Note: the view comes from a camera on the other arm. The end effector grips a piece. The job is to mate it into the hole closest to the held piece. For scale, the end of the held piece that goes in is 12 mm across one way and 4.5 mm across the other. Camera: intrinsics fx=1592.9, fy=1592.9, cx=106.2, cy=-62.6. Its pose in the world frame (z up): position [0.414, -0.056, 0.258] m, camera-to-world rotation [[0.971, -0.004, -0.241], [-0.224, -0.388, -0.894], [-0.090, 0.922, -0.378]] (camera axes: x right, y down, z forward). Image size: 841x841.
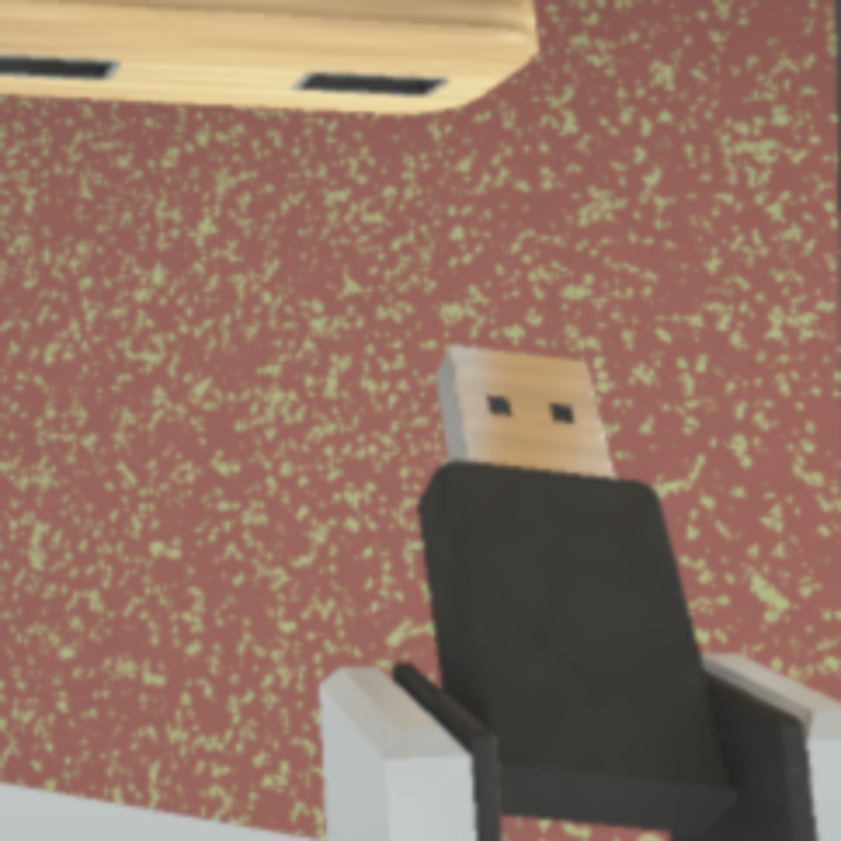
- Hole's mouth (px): (370, 84)
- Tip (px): (510, 367)
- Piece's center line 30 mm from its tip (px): (581, 724)
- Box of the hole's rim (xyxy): [296, 72, 444, 95]
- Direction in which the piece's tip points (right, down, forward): [0.03, -0.63, 0.78]
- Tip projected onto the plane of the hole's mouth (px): (480, 72)
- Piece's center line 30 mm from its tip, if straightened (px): (549, 762)
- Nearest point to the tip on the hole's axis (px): (390, 373)
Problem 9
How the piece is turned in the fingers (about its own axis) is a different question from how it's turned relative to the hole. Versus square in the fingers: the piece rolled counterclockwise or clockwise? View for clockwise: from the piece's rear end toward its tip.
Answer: Clockwise
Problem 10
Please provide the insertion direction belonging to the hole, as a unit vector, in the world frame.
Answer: [-0.09, 0.02, -1.00]
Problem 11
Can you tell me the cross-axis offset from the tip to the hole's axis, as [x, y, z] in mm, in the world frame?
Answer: [-10.1, -1.3, 0.9]
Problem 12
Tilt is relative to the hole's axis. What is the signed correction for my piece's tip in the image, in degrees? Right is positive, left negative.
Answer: 4°
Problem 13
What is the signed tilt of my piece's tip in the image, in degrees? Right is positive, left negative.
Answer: -4°
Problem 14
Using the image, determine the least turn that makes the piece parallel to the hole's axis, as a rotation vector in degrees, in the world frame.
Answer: [28, -4, -3]
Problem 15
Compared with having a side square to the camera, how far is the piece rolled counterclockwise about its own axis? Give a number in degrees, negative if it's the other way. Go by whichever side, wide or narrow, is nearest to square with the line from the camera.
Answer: -25
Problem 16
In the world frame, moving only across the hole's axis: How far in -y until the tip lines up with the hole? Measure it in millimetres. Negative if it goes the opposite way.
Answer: 1.3
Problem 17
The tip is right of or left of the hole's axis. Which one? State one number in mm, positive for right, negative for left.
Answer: 10.1
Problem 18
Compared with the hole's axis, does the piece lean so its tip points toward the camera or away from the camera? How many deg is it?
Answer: Away, 29°
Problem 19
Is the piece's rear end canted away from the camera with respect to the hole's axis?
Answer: No
